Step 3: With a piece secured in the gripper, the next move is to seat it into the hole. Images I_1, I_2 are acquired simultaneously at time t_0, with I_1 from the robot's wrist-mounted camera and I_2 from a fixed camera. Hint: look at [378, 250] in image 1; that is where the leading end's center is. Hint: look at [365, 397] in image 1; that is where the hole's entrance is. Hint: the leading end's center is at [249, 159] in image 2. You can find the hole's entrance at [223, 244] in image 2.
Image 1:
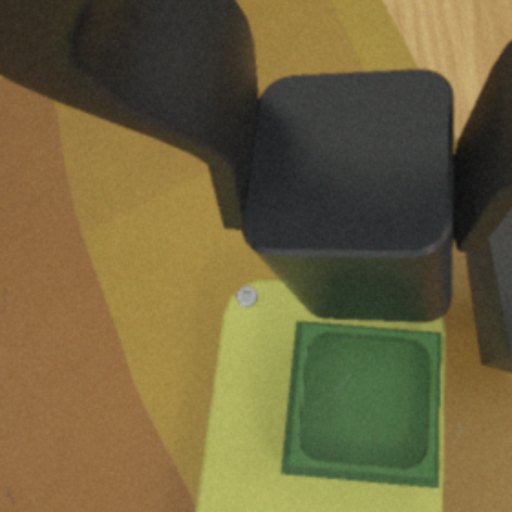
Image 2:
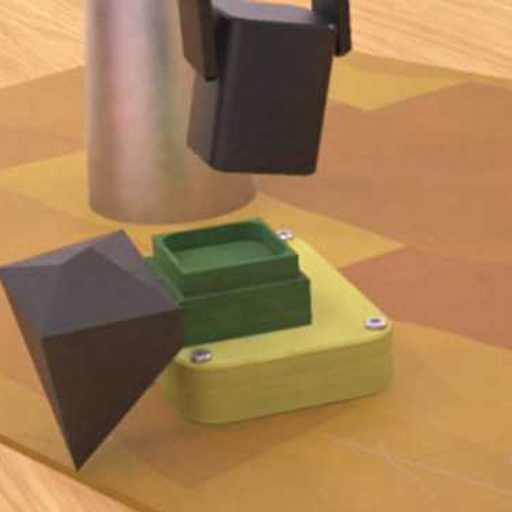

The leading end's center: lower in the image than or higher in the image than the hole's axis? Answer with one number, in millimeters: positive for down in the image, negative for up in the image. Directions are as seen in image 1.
-22.4
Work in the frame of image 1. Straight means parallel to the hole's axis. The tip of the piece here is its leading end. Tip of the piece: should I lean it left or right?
Left.
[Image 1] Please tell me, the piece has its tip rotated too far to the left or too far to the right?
Too far to the right.
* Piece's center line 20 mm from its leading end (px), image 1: [362, 203]
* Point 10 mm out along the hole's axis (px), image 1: [369, 392]
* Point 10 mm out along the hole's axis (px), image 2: [220, 206]
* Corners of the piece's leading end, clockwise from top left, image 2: [184, 143], [281, 148], [318, 176], [214, 172]
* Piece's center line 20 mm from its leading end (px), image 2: [261, 72]
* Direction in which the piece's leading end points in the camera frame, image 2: [-0.13, 0.93, 0.34]
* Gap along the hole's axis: 28.1 mm
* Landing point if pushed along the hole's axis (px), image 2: [256, 274]
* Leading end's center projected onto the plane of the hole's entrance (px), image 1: [367, 293]
